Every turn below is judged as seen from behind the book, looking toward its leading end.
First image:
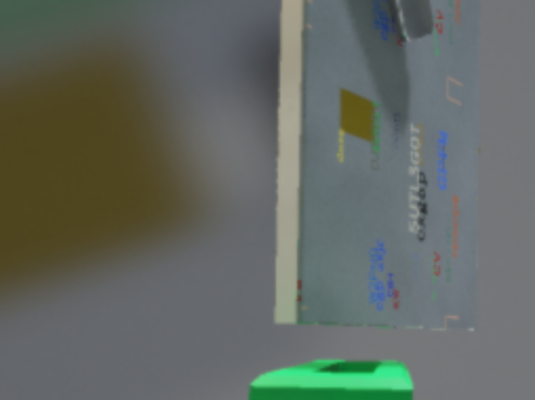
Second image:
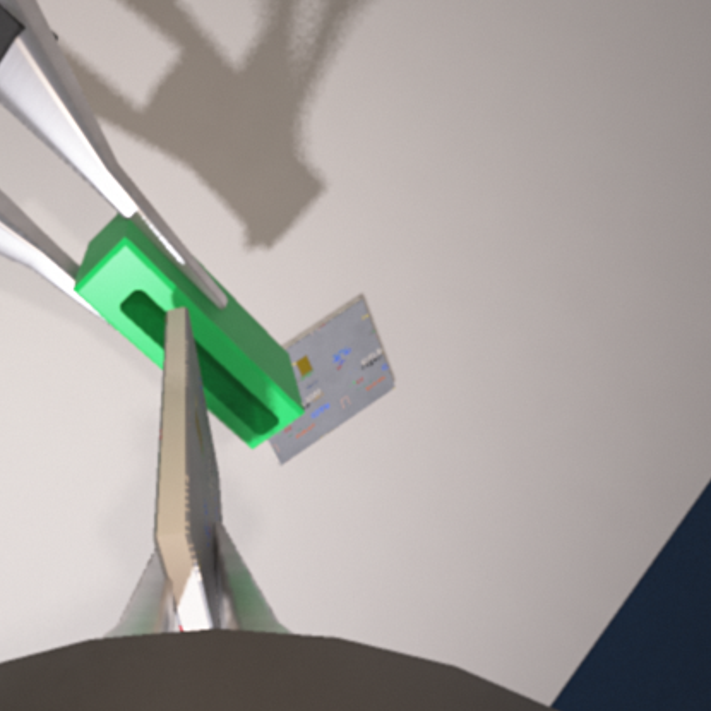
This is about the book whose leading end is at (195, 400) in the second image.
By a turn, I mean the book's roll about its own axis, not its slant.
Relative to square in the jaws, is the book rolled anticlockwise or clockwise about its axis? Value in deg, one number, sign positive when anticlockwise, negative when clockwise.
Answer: 9.4
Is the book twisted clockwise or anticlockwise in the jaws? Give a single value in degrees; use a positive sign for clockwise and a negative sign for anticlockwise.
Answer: -9.4
